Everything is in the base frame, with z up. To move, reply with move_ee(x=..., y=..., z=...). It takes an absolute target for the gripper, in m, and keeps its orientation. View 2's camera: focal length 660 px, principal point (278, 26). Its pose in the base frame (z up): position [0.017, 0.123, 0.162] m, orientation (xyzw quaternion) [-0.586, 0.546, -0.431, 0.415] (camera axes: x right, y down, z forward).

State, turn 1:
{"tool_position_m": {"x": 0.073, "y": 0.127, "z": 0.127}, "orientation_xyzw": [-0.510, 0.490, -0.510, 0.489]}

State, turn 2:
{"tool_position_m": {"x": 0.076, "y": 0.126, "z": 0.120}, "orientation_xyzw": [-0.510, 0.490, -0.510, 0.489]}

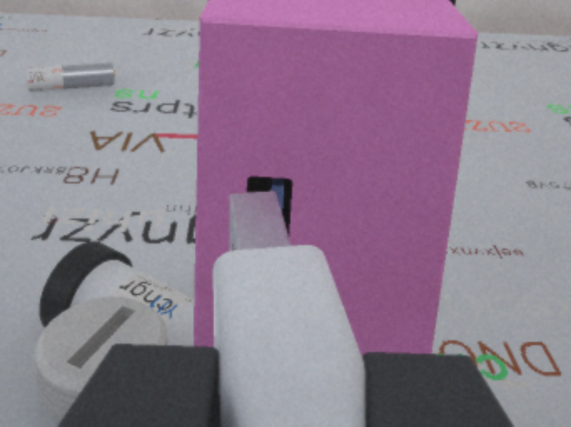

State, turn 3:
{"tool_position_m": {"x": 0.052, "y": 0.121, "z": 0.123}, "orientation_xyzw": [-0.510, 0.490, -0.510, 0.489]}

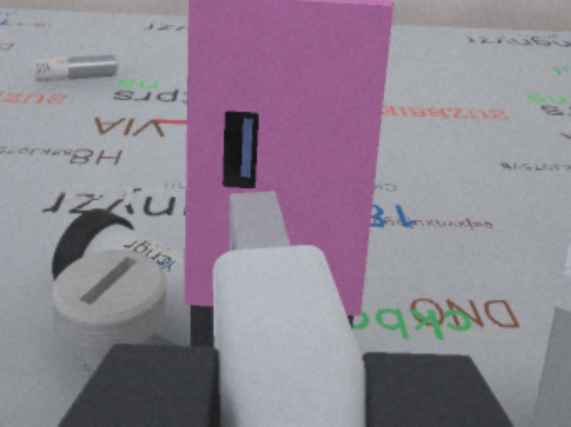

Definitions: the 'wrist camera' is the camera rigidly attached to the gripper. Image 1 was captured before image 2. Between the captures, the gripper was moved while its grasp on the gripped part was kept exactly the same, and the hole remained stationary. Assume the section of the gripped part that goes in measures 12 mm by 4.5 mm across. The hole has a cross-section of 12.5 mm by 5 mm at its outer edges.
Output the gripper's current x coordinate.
0.052 m
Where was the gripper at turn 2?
{"x": 0.076, "y": 0.126, "z": 0.120}
